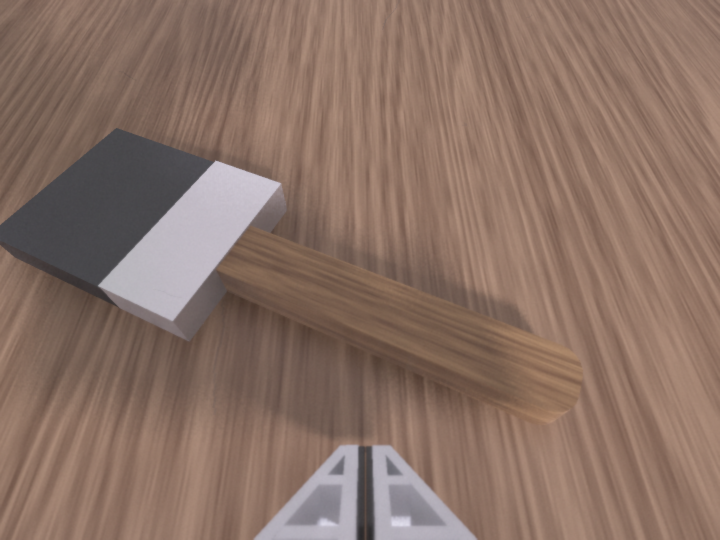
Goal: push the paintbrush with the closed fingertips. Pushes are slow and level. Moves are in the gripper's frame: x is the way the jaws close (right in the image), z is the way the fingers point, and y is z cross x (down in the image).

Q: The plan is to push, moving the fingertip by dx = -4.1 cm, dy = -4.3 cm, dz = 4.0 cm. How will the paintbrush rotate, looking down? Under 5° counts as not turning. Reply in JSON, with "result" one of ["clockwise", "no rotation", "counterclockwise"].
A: {"result": "counterclockwise"}

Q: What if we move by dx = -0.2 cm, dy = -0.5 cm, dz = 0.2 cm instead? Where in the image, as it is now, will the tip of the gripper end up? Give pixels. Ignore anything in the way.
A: (357, 435)

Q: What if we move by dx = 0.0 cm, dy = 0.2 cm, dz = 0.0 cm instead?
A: (365, 469)
